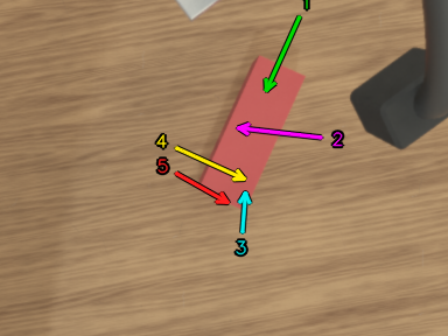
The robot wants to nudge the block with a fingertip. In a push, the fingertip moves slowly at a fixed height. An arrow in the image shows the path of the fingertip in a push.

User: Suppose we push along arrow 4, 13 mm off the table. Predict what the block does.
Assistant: It slides, and turns counterclockwise by about 30° (seen from above).
